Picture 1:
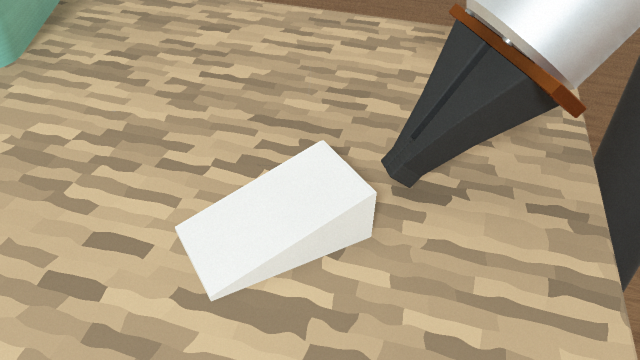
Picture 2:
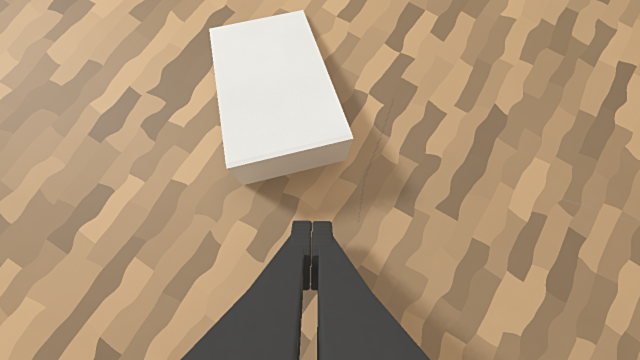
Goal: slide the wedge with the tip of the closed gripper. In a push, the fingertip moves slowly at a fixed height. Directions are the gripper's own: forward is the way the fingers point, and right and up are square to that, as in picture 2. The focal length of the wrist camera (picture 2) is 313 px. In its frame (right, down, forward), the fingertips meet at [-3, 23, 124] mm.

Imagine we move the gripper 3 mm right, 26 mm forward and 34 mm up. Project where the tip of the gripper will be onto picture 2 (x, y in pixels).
[322, 136]

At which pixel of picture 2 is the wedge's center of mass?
[278, 104]

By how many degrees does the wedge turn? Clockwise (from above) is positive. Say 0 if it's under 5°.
-12
